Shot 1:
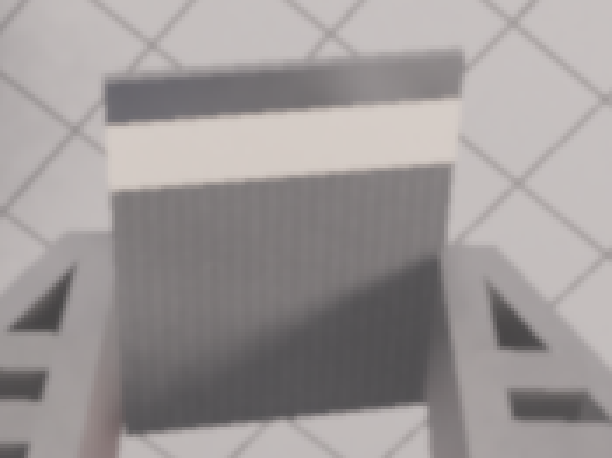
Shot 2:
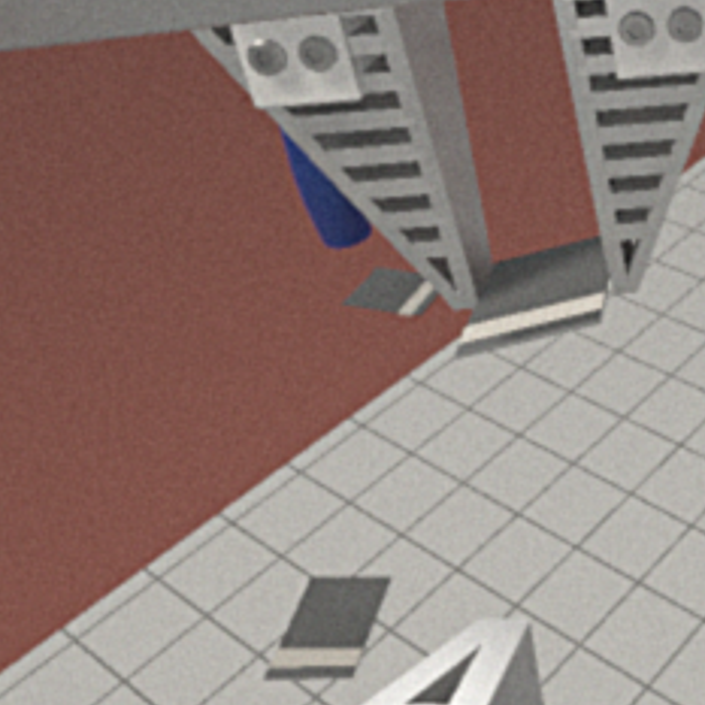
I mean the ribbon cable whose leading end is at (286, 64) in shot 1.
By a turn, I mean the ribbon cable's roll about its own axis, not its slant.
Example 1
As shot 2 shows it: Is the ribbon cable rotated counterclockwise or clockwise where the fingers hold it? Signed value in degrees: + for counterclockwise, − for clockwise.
9
